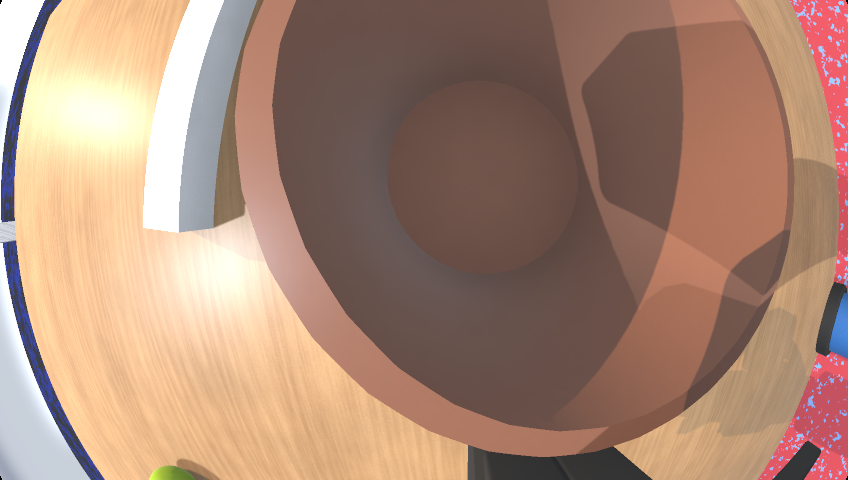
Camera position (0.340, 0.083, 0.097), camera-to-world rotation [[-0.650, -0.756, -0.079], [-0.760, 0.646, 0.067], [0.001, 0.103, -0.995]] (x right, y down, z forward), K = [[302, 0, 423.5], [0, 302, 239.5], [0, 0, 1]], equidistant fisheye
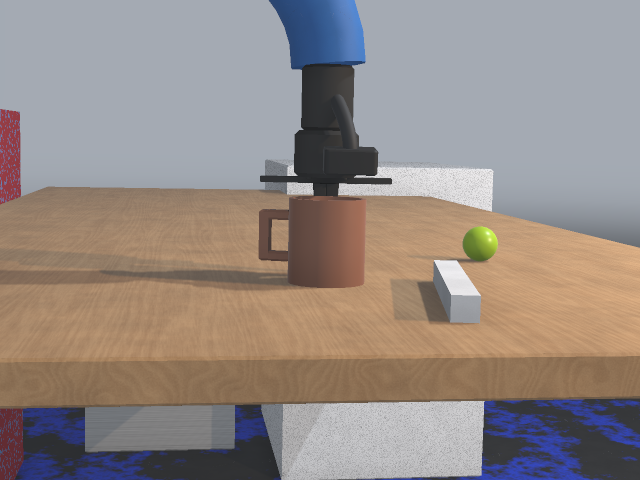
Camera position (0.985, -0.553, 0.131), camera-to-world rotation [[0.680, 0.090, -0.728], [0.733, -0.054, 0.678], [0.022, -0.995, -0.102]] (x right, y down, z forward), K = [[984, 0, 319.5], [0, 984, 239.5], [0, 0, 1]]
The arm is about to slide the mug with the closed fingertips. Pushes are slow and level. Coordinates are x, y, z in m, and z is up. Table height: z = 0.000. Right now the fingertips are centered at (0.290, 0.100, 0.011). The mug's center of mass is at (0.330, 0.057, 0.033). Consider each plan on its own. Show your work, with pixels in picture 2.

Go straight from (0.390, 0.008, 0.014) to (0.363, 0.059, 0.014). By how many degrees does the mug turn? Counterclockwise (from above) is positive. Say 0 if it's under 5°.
Center of mass: (319, 246)
Path: (324, 278) to (346, 270)
Looking along the push, its line passes 0.030 m right of the center of mass.
Pushing on the right turns it counterclockwise.
Answer: 22

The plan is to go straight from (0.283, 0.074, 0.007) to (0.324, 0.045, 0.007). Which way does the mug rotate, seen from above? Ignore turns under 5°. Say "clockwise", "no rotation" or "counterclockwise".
Center of mass: (319, 246)
Path: (299, 267) to (305, 274)
Looking along the push, its line passes 0.013 m right of the center of mass.
Pushing on the right turns it counterclockwise.
Answer: counterclockwise
